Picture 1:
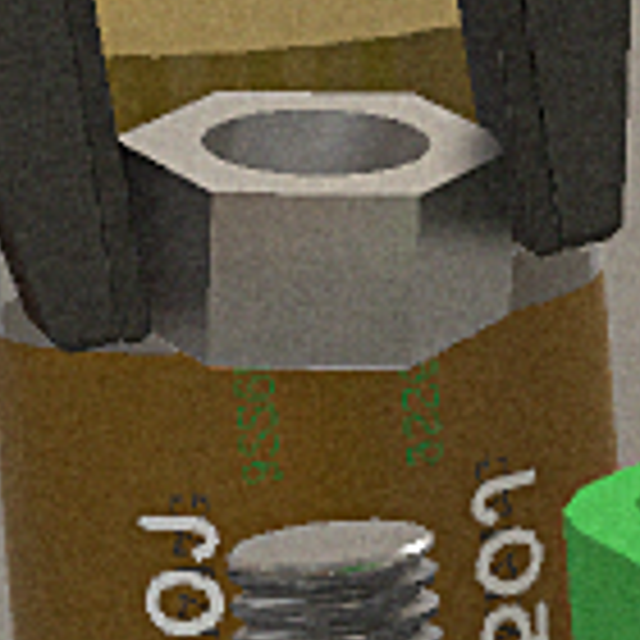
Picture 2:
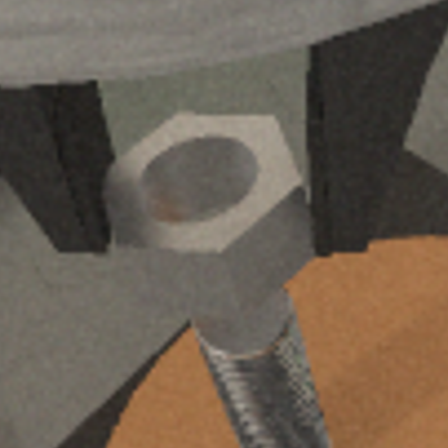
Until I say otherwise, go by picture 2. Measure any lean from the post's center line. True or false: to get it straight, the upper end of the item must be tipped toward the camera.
True
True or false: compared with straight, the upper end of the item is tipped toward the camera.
False
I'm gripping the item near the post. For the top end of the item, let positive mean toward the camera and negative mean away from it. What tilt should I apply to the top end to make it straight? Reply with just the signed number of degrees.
10
